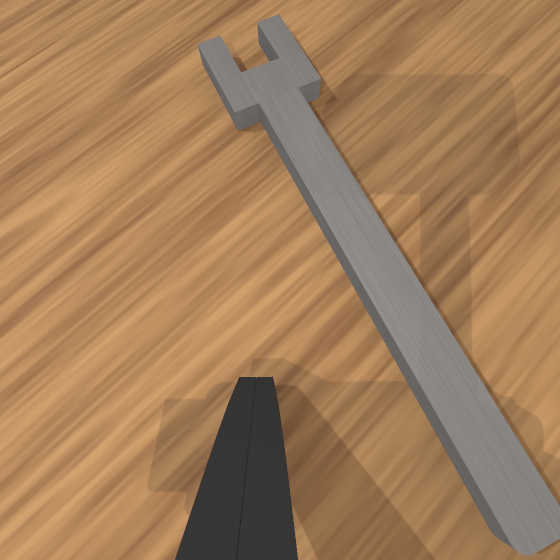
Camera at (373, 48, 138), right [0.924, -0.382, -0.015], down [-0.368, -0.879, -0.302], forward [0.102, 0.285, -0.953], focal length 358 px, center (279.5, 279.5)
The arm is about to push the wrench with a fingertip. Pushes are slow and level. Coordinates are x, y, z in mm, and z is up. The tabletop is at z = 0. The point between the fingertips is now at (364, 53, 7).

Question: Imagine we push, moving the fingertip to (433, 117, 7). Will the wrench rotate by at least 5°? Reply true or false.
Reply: false

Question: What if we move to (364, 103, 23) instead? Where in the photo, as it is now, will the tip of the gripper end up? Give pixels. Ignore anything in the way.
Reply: (200, 248)

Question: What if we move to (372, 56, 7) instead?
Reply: (275, 371)

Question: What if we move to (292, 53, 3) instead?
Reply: (59, 473)
